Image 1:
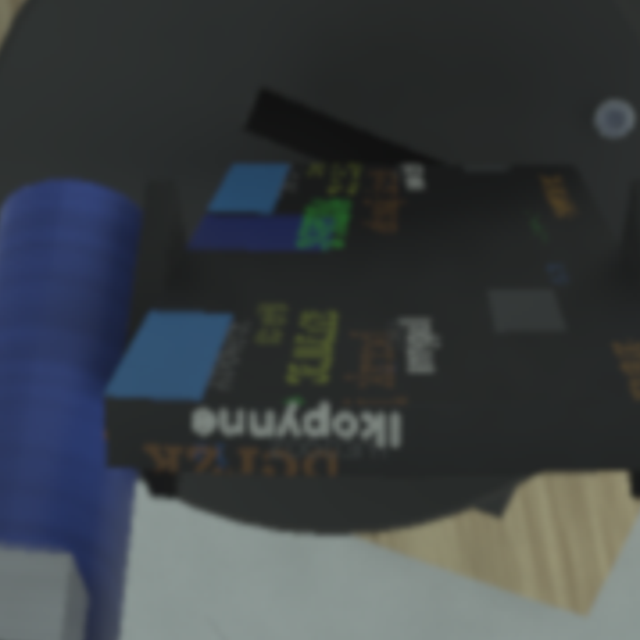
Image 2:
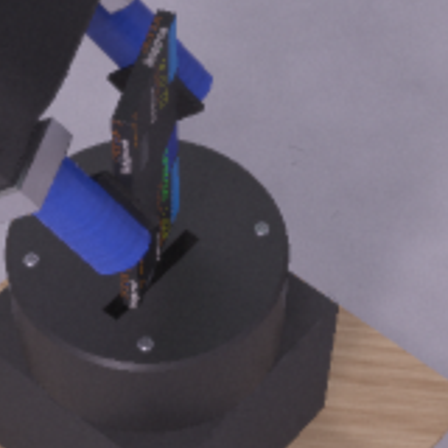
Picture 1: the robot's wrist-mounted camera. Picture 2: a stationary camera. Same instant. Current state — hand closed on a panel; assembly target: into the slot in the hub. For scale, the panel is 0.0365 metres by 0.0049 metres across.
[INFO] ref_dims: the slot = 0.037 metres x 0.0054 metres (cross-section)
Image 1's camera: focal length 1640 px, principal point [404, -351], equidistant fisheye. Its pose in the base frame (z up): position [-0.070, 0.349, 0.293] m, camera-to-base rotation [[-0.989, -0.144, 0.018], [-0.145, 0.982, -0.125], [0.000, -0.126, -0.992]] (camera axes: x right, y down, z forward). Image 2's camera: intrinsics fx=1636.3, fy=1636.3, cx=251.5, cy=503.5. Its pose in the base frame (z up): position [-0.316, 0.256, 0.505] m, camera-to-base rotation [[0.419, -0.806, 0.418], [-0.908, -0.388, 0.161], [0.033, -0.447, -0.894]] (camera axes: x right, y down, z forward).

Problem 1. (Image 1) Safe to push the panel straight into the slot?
Not yet. Twist the panel 23° clockwise, as seen from its back end. Then guide it straight in.
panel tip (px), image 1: [404, 186]
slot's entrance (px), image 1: [402, 171]
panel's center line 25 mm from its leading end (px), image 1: [404, 240]
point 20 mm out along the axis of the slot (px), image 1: [402, 208]
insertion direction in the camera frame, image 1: [0.00, 0.13, 0.99]
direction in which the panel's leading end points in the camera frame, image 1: [0.00, 0.13, 0.99]
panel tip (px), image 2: [151, 255]
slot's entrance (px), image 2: [151, 273]
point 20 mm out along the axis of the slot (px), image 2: [150, 232]
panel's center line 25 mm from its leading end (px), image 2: [149, 201]
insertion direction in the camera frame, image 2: [-0.03, 0.45, 0.89]
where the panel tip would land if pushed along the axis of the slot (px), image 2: [152, 273]
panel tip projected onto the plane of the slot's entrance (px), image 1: [404, 170]
